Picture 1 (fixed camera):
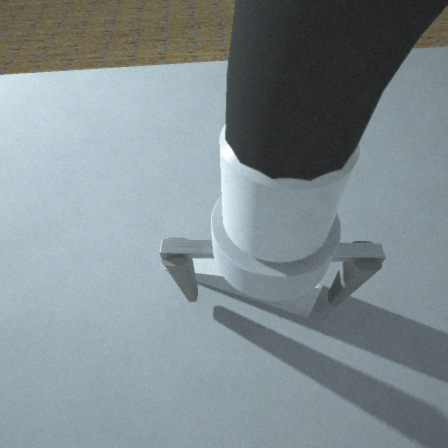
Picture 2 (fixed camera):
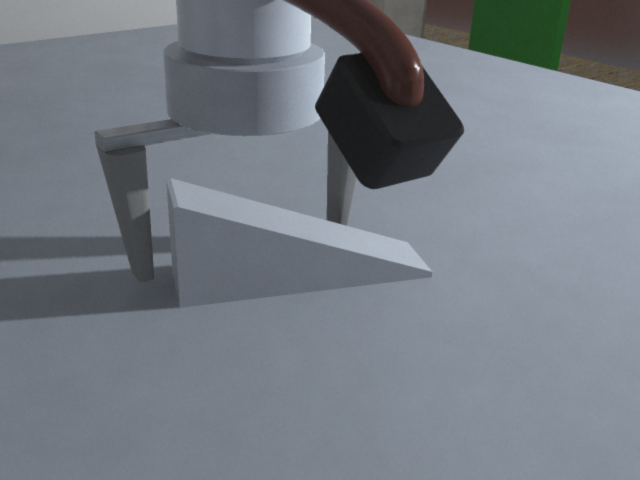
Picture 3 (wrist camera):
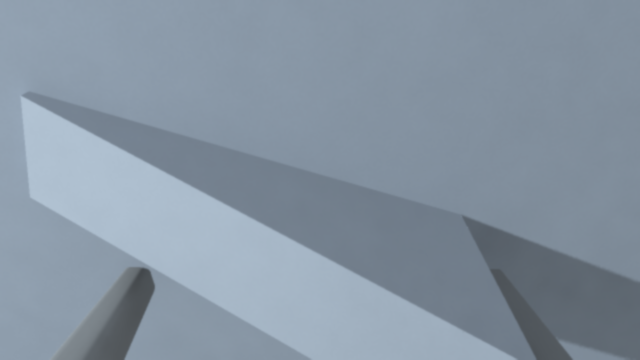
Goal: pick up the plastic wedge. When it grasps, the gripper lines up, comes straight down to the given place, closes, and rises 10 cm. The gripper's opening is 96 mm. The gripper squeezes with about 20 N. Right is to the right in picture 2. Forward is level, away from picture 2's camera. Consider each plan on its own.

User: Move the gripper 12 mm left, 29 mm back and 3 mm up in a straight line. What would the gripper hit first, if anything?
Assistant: The plastic wedge

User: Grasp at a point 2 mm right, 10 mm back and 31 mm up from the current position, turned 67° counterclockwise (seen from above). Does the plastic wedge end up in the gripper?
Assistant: No.

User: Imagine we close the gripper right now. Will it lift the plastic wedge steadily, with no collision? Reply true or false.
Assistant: false
